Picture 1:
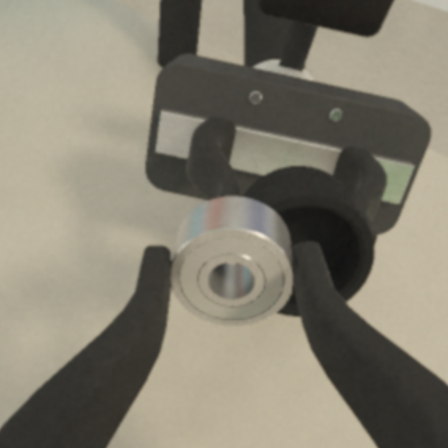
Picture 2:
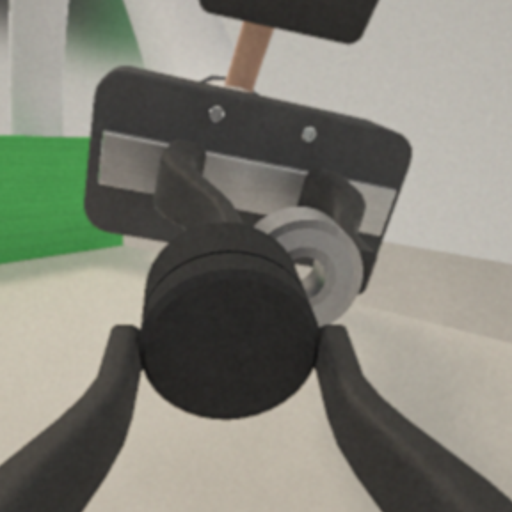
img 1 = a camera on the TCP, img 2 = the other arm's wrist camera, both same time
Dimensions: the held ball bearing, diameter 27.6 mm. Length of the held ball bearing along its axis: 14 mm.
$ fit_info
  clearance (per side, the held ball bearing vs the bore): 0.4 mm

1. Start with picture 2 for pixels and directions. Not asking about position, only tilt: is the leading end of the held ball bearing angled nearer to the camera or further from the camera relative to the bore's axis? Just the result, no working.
nearer

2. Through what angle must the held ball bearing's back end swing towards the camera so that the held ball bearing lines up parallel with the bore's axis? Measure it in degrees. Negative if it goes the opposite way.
8

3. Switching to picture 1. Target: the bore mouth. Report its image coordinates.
[304, 260]

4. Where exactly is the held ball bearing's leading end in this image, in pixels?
[233, 246]

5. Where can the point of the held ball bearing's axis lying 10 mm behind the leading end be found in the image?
[232, 271]

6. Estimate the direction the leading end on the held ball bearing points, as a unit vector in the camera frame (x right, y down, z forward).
[0.05, -0.60, 0.80]

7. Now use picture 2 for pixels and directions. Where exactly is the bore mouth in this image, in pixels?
[222, 296]

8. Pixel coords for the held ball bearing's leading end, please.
[303, 278]

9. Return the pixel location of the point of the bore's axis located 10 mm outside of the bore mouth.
[219, 276]

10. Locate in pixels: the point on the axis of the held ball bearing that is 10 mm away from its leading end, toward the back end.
[296, 265]

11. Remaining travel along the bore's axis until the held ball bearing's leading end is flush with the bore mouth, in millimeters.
4 mm

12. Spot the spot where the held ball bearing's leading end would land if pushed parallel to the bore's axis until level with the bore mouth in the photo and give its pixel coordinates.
[306, 286]

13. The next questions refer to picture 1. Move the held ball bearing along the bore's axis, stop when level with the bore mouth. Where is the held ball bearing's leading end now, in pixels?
[233, 239]

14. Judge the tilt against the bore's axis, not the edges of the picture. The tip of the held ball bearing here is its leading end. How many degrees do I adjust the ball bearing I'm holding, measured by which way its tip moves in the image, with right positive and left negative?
-4°

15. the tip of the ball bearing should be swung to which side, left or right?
left

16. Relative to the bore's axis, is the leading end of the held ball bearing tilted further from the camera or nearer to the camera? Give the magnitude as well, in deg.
nearer, 7°

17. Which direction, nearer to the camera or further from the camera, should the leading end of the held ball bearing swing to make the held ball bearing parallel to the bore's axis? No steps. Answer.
further
